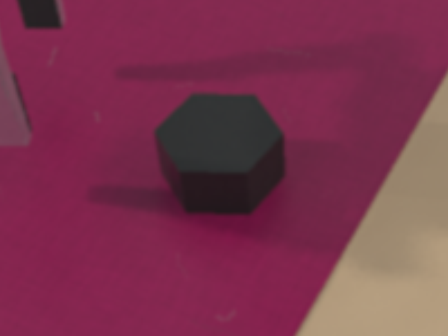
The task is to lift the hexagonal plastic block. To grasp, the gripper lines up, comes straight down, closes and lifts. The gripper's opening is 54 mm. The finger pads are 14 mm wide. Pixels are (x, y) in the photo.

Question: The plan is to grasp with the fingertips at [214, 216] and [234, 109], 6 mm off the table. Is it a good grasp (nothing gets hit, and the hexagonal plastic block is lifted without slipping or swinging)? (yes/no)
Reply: yes
